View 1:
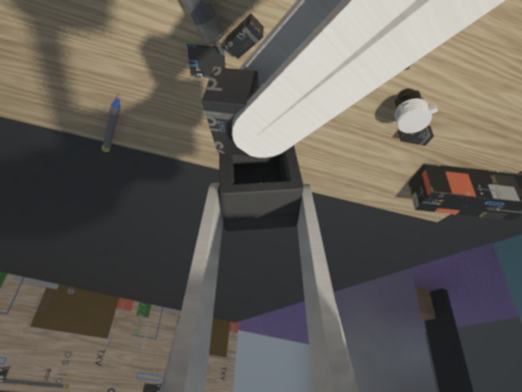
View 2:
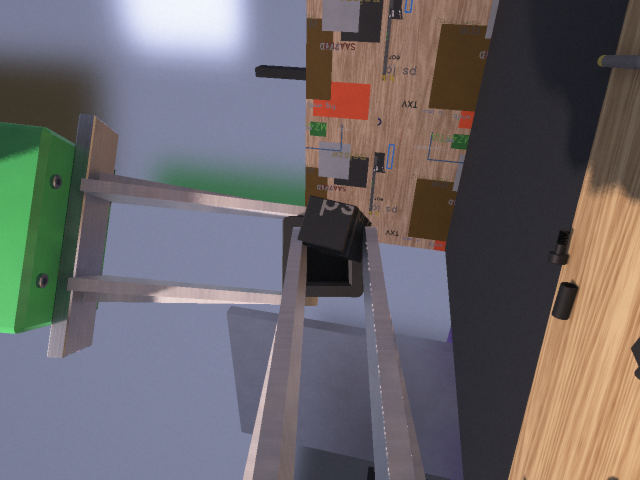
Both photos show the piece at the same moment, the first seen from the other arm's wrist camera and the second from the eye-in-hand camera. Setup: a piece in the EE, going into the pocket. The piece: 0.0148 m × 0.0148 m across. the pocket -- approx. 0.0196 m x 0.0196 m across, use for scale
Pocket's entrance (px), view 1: [258, 162]
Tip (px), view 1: [240, 139]
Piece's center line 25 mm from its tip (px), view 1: [231, 93]
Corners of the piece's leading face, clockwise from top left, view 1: [226, 122], [262, 126], [255, 157], [217, 152]
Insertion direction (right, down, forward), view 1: [-0.01, 0.65, 0.76]
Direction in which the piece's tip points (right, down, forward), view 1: [0.05, 0.44, 0.90]
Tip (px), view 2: [347, 238]
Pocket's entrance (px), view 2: [322, 256]
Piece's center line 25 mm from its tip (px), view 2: [328, 226]
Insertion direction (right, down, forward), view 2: [0.04, 0.06, 1.00]
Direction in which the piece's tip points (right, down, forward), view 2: [0.29, 0.14, 0.95]
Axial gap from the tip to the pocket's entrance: 4.1 mm
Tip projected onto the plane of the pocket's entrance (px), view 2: [346, 238]
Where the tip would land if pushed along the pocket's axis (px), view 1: [240, 147]
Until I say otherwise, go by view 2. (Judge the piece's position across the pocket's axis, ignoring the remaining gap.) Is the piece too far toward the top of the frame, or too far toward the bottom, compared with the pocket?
Too far toward the top
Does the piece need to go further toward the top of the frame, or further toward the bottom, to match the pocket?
Further toward the bottom
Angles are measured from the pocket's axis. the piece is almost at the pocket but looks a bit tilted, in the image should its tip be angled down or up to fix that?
its tip should be angled up.
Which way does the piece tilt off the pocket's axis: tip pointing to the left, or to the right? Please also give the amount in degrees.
Right, 14°
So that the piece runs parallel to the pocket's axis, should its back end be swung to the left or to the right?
Right
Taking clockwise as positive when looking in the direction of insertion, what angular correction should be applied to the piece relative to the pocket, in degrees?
-16°
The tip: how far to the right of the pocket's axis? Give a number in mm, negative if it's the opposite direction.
+9.0
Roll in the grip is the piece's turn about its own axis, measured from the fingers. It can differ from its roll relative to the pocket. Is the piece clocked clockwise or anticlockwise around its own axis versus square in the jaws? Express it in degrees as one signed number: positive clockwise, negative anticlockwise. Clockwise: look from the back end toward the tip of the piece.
+17
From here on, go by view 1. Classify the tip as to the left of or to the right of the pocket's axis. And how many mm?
Left, 7.0 mm
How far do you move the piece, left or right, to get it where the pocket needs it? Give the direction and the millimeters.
7.0 mm right
